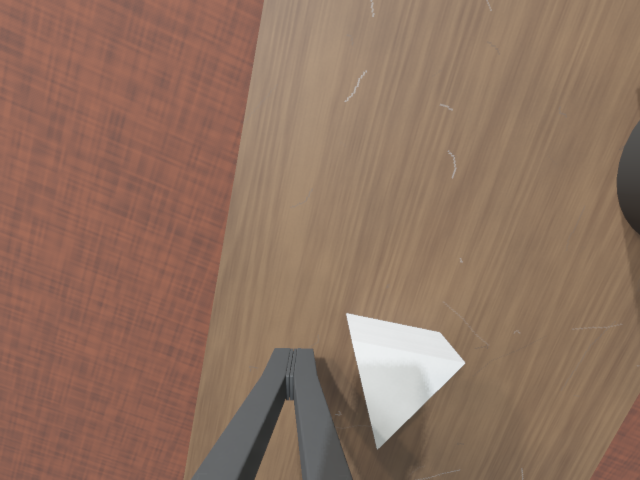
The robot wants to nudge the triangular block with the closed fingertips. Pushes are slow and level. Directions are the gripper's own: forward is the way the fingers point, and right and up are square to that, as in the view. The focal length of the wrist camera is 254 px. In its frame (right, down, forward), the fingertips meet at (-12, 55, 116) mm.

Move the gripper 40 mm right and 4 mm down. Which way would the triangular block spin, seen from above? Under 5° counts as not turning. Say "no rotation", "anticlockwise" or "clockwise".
clockwise
